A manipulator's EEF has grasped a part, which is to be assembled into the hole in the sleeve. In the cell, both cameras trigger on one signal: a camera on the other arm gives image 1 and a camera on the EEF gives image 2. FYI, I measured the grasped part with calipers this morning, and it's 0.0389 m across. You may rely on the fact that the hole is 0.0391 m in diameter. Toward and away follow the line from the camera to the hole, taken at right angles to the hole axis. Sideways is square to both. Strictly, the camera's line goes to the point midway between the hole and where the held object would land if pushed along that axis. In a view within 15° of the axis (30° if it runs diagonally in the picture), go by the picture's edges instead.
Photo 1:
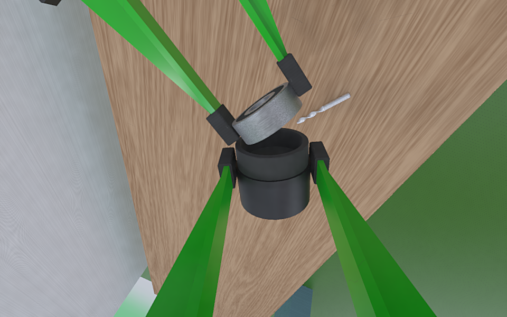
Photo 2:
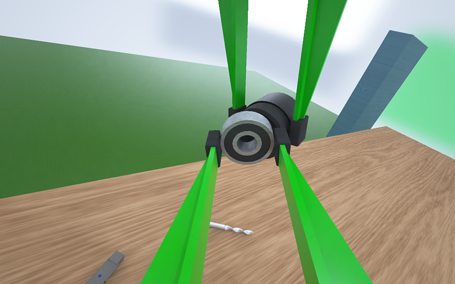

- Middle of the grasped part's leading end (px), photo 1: (272,122)
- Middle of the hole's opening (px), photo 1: (271,140)
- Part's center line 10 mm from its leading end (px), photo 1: (262,108)
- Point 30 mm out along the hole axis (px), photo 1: (268,92)
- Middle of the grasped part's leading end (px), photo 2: (246,134)
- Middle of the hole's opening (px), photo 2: (257,134)
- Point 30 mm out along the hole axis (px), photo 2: (237,151)
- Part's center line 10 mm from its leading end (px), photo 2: (246,141)
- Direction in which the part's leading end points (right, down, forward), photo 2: [0.05, -0.54, 0.84]
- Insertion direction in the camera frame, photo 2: [0.57, -0.41, 0.71]
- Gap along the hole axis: 14.1 mm
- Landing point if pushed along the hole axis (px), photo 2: (255,127)
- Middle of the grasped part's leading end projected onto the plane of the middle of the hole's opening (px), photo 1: (274,144)
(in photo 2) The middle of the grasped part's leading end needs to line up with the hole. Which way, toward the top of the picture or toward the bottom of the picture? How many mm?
5.6 mm down
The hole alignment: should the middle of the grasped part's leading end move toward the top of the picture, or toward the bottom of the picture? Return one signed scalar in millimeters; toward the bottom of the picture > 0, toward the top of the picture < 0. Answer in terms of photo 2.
5.6
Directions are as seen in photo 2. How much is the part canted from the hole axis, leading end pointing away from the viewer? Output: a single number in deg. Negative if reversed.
20
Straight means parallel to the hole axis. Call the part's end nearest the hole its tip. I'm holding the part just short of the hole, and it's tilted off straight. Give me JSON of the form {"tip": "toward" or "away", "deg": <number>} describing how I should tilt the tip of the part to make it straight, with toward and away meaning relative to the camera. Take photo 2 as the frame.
{"tip": "toward", "deg": 20}
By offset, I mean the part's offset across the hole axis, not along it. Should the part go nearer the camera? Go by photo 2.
No
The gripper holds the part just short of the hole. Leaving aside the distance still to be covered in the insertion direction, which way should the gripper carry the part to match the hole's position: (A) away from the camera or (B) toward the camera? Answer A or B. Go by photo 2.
A
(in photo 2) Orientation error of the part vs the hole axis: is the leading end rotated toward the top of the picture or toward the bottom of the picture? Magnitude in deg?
25° up
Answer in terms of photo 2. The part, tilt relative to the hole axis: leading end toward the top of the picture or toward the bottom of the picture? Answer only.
Up
